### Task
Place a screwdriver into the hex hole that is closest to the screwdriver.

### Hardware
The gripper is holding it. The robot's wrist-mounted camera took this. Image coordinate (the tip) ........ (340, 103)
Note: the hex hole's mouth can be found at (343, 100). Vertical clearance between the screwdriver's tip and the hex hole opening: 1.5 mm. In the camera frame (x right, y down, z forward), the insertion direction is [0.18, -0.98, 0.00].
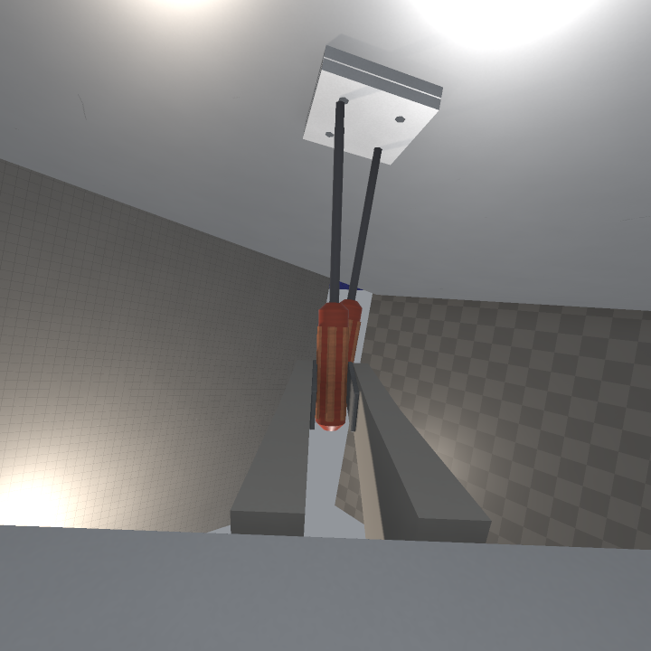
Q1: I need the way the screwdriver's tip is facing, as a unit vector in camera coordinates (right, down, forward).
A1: [0.03, -1.00, -0.03]
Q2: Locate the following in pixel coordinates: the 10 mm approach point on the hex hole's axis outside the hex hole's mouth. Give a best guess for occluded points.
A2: (339, 124)
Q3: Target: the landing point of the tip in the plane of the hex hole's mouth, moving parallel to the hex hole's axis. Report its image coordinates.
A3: (340, 99)
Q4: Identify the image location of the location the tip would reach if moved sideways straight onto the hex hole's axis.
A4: (342, 104)
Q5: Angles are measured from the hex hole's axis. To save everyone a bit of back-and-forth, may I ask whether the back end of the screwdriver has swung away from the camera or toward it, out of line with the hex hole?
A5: Away
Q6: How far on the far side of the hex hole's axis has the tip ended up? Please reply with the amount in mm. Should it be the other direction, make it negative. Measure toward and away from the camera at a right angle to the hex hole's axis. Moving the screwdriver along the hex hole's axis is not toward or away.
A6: -0.2
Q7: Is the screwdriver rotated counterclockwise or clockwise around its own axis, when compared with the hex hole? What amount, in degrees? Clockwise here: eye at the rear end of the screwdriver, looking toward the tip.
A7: Can't tell exactly from this view: probably between 8° clockwise and 27° counterclockwise. A closer look or another angle would help.
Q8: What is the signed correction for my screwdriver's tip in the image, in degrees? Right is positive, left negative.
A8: 9°
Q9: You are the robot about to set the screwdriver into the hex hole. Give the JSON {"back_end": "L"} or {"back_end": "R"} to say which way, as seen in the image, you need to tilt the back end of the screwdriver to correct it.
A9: {"back_end": "L"}
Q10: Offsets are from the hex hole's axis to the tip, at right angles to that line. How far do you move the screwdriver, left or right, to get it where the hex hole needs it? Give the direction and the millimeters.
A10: 1.2 mm right
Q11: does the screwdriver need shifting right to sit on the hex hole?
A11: yes
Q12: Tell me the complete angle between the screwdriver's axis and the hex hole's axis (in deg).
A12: 9°
